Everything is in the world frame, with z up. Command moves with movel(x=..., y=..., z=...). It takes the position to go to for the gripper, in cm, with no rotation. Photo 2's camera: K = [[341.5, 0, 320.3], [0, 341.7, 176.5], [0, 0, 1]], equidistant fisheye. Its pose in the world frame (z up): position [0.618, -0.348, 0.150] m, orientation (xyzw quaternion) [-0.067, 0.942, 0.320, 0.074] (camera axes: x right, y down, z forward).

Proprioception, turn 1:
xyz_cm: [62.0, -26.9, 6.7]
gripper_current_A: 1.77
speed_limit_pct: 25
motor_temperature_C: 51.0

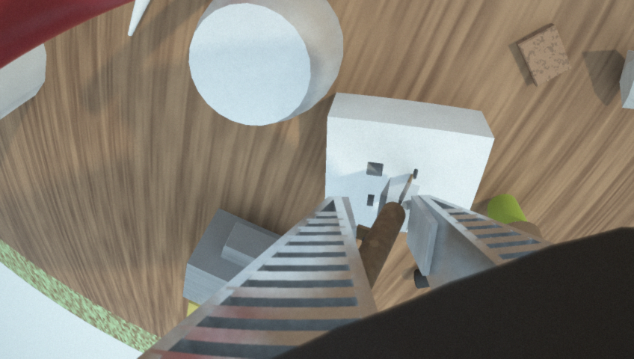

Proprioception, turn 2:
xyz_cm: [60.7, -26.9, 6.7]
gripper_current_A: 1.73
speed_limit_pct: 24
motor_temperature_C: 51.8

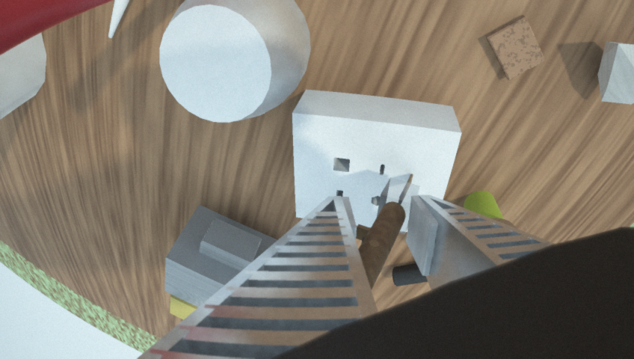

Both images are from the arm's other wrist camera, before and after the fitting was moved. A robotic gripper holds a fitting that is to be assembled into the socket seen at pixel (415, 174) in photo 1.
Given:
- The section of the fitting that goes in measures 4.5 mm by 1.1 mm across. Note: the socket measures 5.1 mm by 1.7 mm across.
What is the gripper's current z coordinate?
6.7

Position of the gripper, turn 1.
[62.0, -26.9, 6.7]

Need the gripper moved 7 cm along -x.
movel(x=53.7, y=-26.9, z=6.7)

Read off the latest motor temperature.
51.8 C
